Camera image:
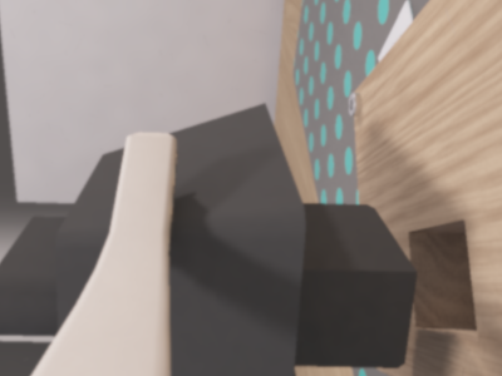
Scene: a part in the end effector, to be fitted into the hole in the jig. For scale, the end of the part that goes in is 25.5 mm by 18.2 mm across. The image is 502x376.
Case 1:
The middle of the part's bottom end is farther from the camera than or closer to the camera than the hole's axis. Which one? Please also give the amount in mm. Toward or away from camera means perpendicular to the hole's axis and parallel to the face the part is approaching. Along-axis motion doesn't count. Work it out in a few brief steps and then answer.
Tip at [388, 278], hole at [437, 278]
Gap along the axis ≈ 7.7 mm
Pushed straight in, it lands at [429, 279]
Its miss has a component of 8.7 px farther from the camera
Scale that way ≈ 2.19 px/mm
Offset = 8.7 / 2.19 = 4.0 mm
So: 4.0 mm farther

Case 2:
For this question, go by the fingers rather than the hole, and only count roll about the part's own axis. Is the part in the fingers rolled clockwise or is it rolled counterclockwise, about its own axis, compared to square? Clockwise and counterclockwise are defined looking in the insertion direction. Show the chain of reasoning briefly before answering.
Across its tip, its midline runs from [383, 319] to [393, 236]
Square in the fingers, that would run from [377, 300] to [400, 254]
So it's rolled about 30° counterclockwise
So: counterclockwise

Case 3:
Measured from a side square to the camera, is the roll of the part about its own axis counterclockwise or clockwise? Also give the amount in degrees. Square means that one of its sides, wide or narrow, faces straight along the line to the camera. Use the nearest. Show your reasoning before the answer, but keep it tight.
Across its tip, its midline runs from [383, 319] to [393, 236]
Square to the camera, that would run from [391, 328] to [385, 230]
So it's rolled about 31° clockwise
So: 31° clockwise

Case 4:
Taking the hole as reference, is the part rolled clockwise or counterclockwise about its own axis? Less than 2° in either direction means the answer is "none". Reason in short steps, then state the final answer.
Across its tip, its midline runs from [383, 319] to [393, 236]
Matched to the hole, that would run from [391, 328] to [385, 230]
So it's rolled about 32° clockwise
So: clockwise
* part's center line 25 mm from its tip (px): [254, 275]
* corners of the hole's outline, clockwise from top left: [408, 231], [464, 219], [478, 343], [415, 328]
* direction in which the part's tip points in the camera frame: [1.00, 0.04, 0.03]
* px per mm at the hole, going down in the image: 5.9
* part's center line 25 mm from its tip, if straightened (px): [254, 275]
